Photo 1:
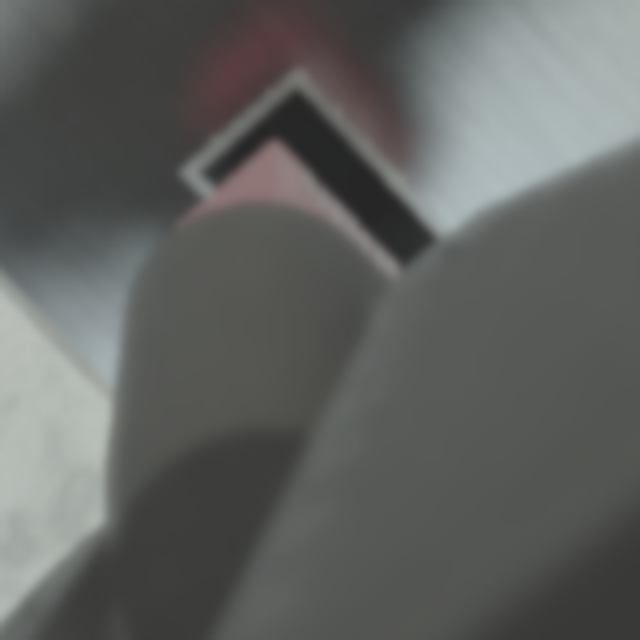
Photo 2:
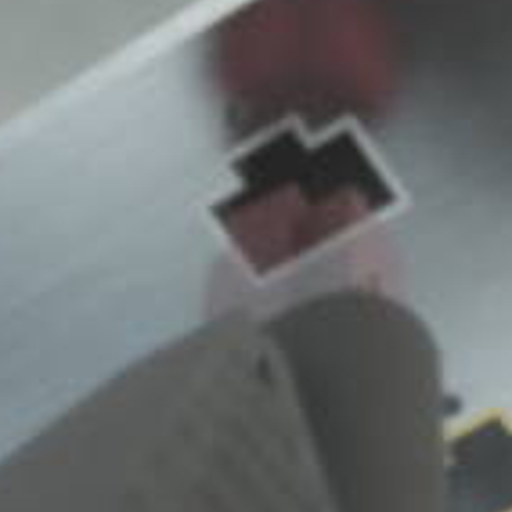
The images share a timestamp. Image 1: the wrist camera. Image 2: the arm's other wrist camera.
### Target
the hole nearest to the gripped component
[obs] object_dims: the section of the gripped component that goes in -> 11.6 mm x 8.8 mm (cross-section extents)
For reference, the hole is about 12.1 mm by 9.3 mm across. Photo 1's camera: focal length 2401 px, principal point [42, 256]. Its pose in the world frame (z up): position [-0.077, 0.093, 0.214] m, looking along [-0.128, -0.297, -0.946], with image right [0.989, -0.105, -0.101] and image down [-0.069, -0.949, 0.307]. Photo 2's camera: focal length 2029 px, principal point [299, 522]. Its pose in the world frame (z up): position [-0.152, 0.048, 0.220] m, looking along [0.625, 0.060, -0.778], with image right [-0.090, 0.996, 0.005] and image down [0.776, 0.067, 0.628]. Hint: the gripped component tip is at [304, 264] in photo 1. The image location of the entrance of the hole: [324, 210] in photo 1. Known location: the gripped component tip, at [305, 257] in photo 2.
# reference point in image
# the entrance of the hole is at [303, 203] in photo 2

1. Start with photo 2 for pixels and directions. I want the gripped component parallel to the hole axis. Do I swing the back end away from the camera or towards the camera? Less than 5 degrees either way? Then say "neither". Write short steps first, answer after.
If it were straight, the gripped component would be seen about 31° from end-on
It's seen about 33° from end-on
Its back end leans 33 - 31 = 2° away from the camera, so its tip points towards the camera
Answer: neither
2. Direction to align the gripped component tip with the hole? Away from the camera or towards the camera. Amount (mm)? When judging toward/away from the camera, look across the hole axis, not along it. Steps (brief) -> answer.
Photo 2: tip at [305, 257], hole at [303, 203]
Photo 1: tip at [304, 264], hole at [324, 210]
Let g be the gap along the axis, d the offset away from photo 2's camera, and s the offset to the right in photo 2
s ≈ 0.1 mm
In photo 2 it looks 3.6 mm out along the axis: 0.5 g + 0.87 d = 3.6
In photo 1 it looks -1.1 mm across the axis (right is positive): 0.99 d - 0.14 s = -1.1
Solving: g = 9.1 mm, d = -1.1 mm
Answer: Away, 1.1 mm
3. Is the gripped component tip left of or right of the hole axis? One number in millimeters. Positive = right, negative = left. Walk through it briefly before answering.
Tip at [305, 257], hole at [303, 203]
Gap along the axis ≈ 9.0 mm
Pushed straight in, it lands at [304, 191]
Its miss has a component of 2.0 px right
Scale that way ≈ 13.9 px/mm
Offset = 2.0 / 13.9 = 0.1 mm
Answer: 0.1
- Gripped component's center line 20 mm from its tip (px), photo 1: [317, 425]
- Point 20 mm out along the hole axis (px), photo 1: [328, 339]
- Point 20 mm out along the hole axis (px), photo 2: [305, 360]
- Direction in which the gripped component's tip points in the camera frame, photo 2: [0.02, -0.64, 0.77]
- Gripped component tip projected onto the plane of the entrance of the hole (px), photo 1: [304, 211]
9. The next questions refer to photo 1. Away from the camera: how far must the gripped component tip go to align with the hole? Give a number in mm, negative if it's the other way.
0.0
